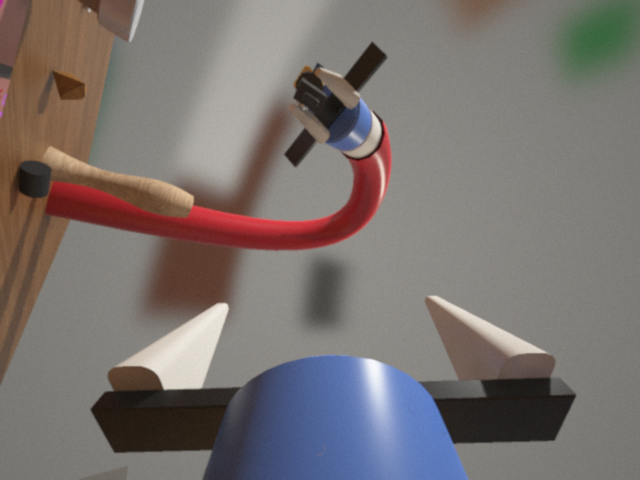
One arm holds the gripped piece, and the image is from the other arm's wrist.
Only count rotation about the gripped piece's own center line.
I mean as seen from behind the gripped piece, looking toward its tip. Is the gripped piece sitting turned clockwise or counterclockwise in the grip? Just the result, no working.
clockwise
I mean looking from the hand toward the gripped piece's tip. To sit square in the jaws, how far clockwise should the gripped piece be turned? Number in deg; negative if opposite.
-11
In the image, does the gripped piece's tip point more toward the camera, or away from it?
toward
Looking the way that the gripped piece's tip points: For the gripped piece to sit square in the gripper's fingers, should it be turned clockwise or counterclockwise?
counterclockwise
